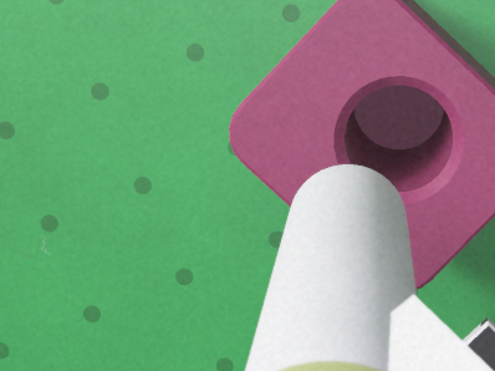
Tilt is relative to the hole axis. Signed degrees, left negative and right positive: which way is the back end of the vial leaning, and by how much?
+2°
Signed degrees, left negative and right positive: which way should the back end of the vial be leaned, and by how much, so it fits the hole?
-2°
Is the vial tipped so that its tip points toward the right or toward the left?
Its tip points toward the left.
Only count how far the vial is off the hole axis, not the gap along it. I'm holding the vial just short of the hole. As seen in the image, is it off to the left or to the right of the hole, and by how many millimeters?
To the left, 8.6 mm
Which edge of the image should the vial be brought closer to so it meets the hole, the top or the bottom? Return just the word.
top
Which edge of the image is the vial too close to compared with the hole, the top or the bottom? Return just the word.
bottom
